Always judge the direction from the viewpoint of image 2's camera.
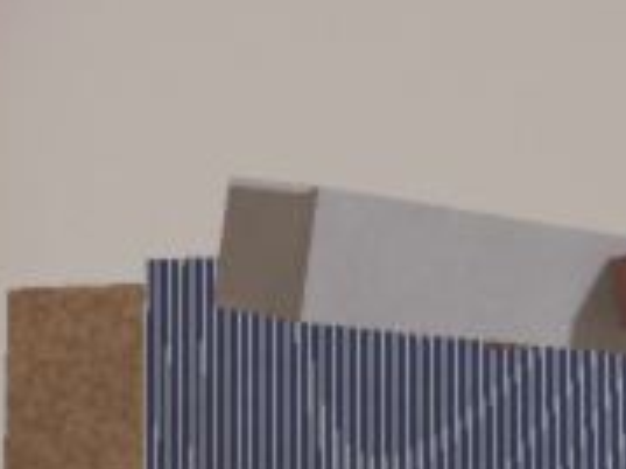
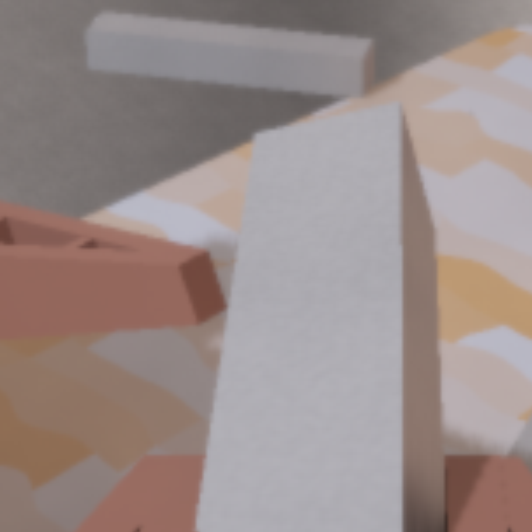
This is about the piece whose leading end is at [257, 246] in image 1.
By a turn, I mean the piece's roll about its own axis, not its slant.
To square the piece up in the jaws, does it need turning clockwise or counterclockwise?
Clockwise
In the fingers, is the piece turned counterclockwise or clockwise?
Counterclockwise
